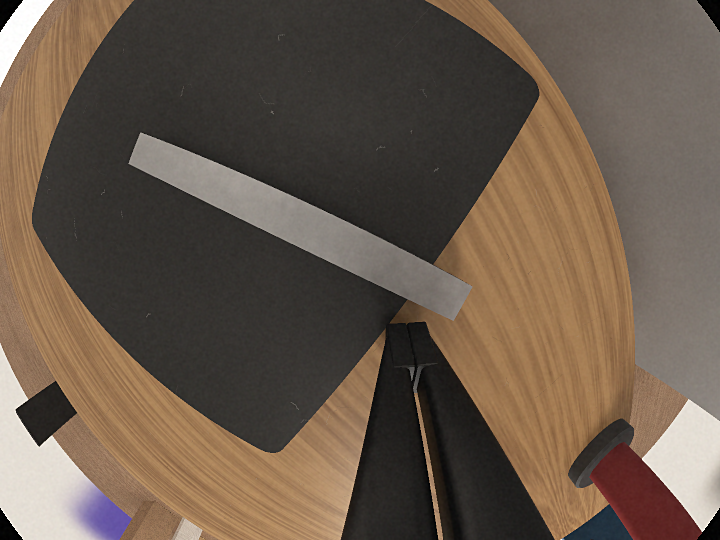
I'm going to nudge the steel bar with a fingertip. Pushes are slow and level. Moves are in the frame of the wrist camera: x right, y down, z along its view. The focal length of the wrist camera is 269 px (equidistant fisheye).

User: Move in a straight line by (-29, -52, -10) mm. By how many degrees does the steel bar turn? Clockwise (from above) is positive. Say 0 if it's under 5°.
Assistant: -18
